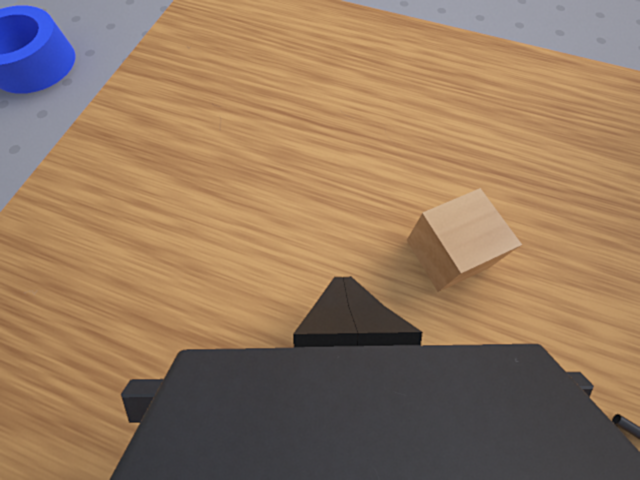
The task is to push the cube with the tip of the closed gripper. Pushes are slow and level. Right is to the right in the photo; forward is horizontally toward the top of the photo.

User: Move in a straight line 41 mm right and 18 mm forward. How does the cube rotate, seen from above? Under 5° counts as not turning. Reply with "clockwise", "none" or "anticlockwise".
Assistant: none

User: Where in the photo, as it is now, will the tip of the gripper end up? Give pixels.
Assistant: [438, 252]

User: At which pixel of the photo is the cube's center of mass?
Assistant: [458, 242]

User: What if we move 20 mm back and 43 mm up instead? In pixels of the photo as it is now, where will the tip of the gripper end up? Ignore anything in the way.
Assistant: [354, 326]

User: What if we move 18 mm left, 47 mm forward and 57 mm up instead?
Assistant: [289, 92]

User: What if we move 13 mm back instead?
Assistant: [343, 326]

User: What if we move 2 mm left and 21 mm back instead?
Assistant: [338, 348]
